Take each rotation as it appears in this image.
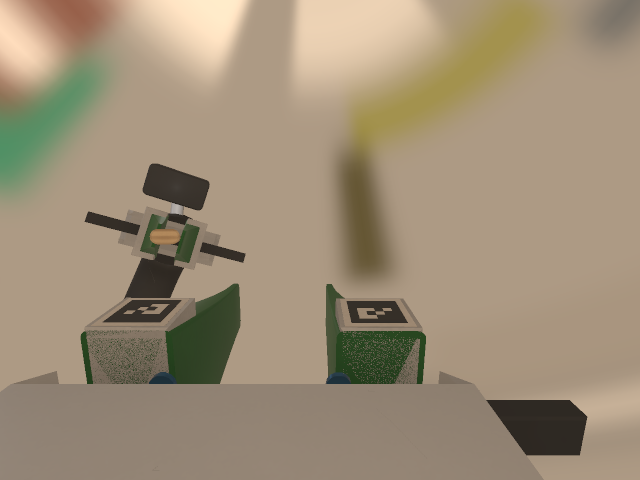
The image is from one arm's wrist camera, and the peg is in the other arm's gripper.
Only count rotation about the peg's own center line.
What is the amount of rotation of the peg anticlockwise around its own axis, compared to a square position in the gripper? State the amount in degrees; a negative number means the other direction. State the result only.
+17
